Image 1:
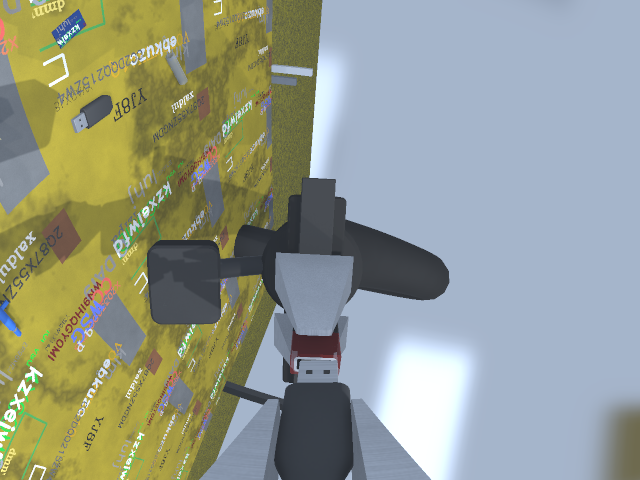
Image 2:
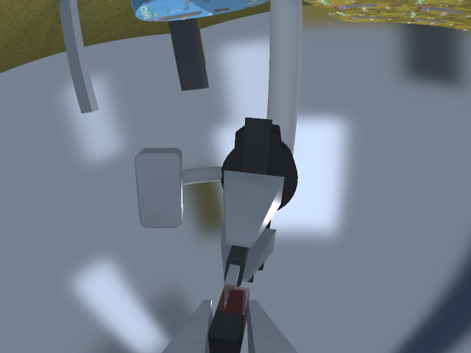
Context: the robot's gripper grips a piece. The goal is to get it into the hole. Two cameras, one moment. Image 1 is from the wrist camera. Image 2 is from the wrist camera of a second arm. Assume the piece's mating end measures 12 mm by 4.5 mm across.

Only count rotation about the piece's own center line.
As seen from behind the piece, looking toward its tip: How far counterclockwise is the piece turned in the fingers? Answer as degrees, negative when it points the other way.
+3
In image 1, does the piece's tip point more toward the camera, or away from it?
away
